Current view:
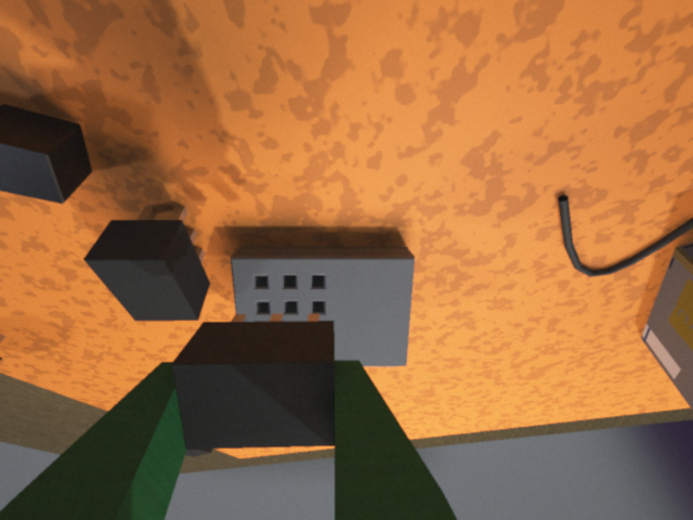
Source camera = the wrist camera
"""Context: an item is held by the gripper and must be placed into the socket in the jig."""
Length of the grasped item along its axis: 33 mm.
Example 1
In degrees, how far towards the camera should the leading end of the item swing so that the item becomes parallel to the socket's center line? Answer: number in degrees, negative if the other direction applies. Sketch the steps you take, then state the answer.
If it were straight, the item would be seen about 32° from end-on
It's seen about 32° from end-on
Its rear end leans 32 - 32 = 0°
Final answer: 0

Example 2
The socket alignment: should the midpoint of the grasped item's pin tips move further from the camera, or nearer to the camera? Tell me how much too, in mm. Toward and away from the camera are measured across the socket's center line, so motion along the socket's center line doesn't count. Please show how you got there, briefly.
Leading end at [278, 334], socket at [290, 294]
Gap along the axis ≈ 30.8 mm
Pushed straight in, it lands at [290, 296]
Its miss has a component of 1.3 px further from the camera
Scale that way ≈ 2.15 px/mm
Offset = 1.3 / 2.15 = 0.6 mm
Final answer: 0.6 mm nearer
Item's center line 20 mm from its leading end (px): [267, 372]
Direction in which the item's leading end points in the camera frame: [-0.04, -0.29, 0.96]
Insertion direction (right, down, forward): [-0.03, -0.29, 0.96]
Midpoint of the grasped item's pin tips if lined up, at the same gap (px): [278, 332]
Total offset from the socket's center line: 0.7 mm
